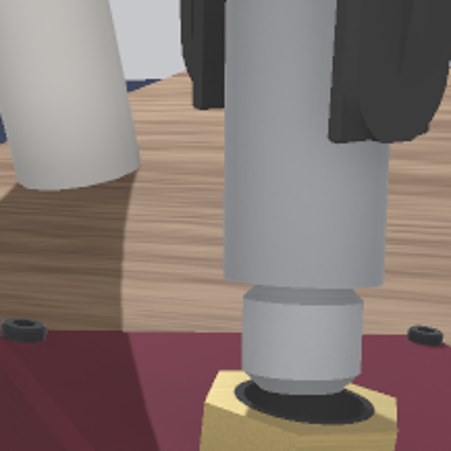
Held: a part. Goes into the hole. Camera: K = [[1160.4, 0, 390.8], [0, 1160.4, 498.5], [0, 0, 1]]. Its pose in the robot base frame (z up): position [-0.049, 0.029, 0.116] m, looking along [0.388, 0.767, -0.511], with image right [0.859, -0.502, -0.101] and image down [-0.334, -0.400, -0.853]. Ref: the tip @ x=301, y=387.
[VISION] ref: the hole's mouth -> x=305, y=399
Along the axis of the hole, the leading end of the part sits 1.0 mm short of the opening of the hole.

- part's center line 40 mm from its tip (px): x=309, y=65
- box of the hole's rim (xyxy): [243, 380, 365, 421]
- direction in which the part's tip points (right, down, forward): [-0.05, 0.96, 0.27]
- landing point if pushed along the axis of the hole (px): x=300, y=394
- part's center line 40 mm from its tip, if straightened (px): x=345, y=69
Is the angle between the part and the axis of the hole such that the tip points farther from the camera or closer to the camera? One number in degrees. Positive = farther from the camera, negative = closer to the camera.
-7
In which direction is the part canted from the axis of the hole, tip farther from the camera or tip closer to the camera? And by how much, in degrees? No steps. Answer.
closer, 7 degrees
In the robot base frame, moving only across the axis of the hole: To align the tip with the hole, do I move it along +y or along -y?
-y
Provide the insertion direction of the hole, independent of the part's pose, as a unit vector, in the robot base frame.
[-0.30, 0.00, -0.95]
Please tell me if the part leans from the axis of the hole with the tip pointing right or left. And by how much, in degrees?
right, 6 degrees
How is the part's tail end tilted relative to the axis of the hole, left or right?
left
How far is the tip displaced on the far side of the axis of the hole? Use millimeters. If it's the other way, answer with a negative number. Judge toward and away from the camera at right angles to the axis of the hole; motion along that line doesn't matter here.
1.9
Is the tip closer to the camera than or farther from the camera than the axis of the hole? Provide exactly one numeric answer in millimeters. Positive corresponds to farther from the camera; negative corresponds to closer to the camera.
1.9
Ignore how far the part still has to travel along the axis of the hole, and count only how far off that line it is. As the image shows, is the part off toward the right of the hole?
No
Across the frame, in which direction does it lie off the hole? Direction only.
left
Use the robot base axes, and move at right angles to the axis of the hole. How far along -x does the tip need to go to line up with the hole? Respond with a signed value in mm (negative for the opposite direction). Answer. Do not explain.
0.3
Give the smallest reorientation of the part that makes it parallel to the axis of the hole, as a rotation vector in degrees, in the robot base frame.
[9, 2, -3]
